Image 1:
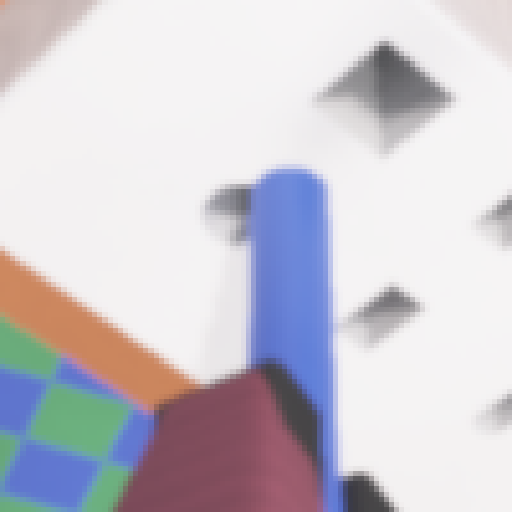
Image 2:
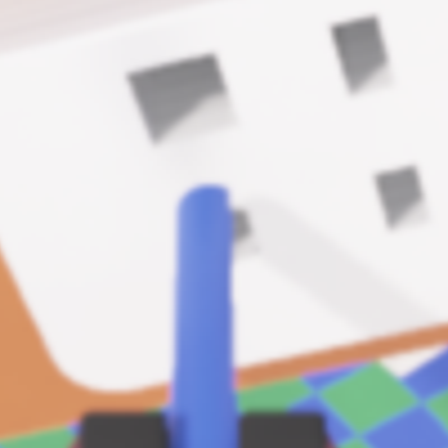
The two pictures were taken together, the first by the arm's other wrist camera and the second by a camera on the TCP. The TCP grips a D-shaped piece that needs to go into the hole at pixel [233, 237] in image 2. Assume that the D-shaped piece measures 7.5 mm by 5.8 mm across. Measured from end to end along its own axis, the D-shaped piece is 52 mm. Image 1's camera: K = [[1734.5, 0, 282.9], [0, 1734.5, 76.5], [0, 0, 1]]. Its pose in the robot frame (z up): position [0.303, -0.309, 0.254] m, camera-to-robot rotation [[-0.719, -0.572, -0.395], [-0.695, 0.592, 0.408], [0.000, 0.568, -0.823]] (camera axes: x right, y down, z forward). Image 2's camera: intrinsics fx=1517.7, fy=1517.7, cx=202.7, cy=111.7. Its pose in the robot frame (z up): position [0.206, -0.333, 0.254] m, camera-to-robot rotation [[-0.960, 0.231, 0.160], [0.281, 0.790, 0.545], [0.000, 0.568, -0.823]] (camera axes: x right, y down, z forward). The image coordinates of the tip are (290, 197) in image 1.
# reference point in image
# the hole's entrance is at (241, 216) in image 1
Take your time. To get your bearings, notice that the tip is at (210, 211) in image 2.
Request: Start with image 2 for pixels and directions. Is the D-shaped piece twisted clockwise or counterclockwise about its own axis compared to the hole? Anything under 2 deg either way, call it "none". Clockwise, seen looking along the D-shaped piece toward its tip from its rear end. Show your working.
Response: Across its tip, its midline runs from (182, 211) to (238, 211)
Matched to the hole, that would run from (184, 217) to (237, 205)
So it's rolled about 16° clockwise
So: Clockwise

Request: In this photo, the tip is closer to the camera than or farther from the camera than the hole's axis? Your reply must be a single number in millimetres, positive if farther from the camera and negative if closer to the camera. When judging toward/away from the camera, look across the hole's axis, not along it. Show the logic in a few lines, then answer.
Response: Image 2: tip at (210, 211), hole at (233, 237)
Image 1: tip at (290, 197), hole at (241, 216)
Let g be the gap along the axis, d the offset away from image 2's camera, and s the offset to the right in image 2
s ≈ -2.4 mm
In image 2 it looks -2.7 mm out along the axis: 0.63 g + 0.77 d + 0.01 s = -2.7
In image 1 it looks 4.4 mm across the axis (right is positive): -0.84 d + 0.54 s = 4.4
Solving: g = 4.0 mm, d = -6.8 mm
So: -6.8

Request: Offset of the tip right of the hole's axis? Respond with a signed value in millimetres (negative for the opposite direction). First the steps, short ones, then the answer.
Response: Tip at (210, 211), hole at (233, 237)
Gap along the axis ≈ 4.0 mm
Pushed straight in, it lands at (210, 188)
Its miss has a component of 21.8 px left
Scale that way ≈ 9.23 px/mm
Offset = 21.8 / 9.23 = 2.4 mm
So: -2.4

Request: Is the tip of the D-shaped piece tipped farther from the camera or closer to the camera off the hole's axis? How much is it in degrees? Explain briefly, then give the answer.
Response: If it were straight, the D-shaped piece would be seen about 38° from end-on
It's seen about 38° from end-on
Its rear end leans 38 - 38 = 0°
So: 0 deg
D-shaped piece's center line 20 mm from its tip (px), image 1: (291, 349)
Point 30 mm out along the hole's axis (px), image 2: (238, 441)
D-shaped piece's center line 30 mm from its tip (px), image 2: (212, 421)
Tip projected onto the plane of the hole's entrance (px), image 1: (290, 171)
